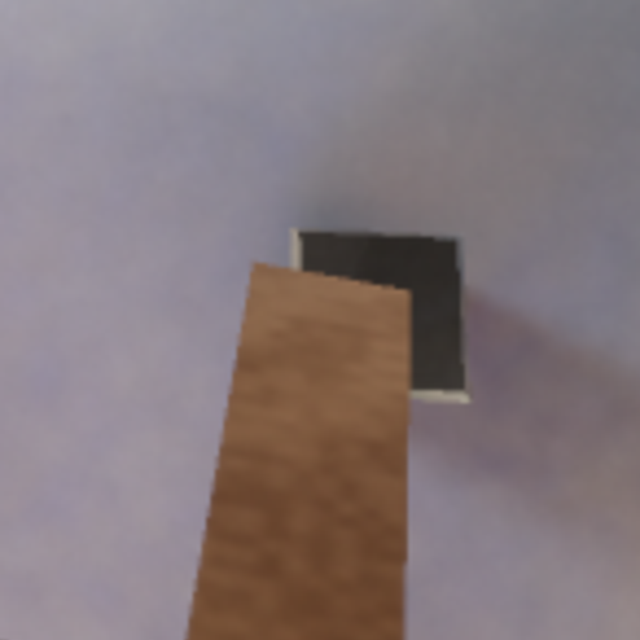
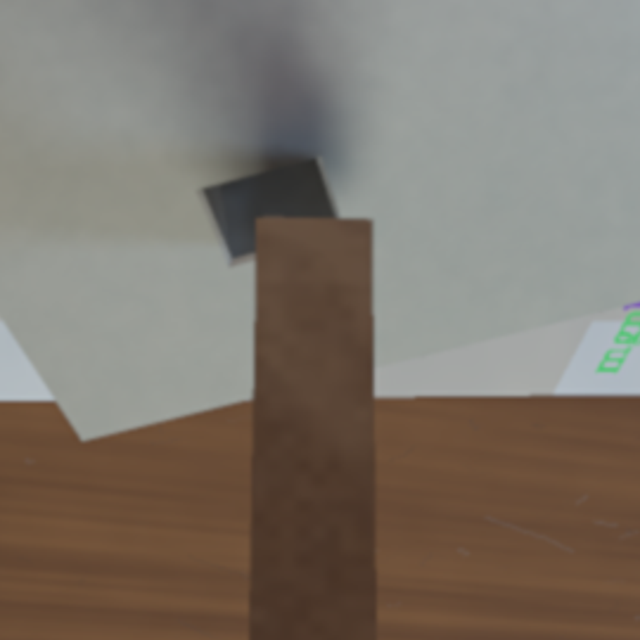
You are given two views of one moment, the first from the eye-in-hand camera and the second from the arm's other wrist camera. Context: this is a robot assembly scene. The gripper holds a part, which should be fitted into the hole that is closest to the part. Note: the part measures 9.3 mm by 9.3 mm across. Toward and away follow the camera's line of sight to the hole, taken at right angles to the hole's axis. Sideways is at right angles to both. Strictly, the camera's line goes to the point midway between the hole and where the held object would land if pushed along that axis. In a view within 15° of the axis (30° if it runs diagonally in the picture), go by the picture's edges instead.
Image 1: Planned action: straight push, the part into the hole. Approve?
Not yet. Swing the part's tail end 8° left and 4° to the far side, pivoting on its leading end. Turn it 12° counterclockwise, as seen from its tail end. Shift the part 2.6 mm right and 1.2 mm to the near side. Then push it straight in.
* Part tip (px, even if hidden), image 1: (318, 346)
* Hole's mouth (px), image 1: (380, 314)
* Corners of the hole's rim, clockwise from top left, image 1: (297, 234), (456, 241), (463, 395), (305, 386)
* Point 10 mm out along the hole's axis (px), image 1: (349, 393)
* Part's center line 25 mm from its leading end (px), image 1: (295, 580)
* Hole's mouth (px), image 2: (273, 214)
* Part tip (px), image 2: (314, 248)
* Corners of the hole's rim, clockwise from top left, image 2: (201, 191), (317, 161), (341, 235), (232, 263)
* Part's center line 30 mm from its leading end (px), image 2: (312, 581)
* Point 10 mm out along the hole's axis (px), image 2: (290, 313)
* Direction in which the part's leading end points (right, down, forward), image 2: [0.00, -0.94, 0.33]
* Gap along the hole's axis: 4.5 mm
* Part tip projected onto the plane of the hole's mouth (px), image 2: (306, 205)
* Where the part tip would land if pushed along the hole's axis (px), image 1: (333, 312)
